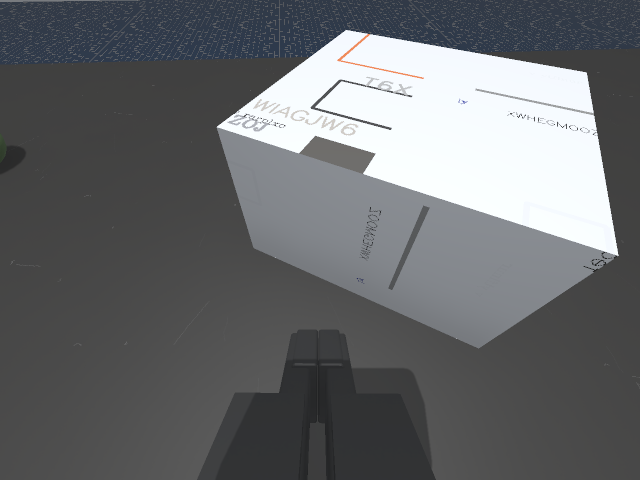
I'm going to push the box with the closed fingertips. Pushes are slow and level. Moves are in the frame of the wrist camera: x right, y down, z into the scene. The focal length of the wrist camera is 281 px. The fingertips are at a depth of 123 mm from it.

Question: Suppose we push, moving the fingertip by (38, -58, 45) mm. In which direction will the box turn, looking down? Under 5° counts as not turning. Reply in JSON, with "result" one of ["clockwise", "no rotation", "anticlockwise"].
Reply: {"result": "no rotation"}
